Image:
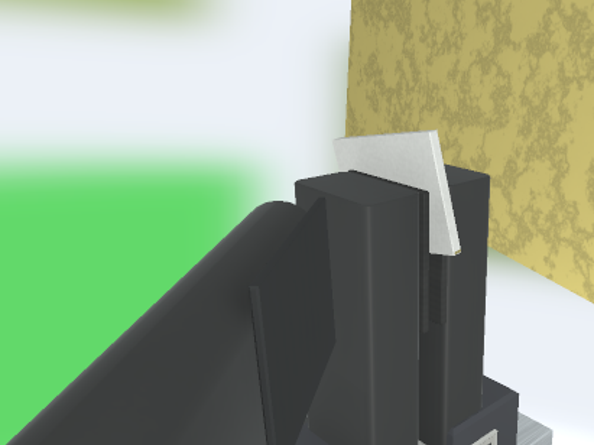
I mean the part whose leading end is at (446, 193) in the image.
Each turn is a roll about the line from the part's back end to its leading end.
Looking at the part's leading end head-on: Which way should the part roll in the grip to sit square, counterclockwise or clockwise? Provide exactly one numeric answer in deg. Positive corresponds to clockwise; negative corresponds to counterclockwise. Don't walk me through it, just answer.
5.6
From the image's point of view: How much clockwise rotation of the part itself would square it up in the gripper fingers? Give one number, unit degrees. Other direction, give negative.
5.6
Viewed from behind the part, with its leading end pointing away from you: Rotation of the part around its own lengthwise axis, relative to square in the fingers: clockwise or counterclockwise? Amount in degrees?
5.6° clockwise
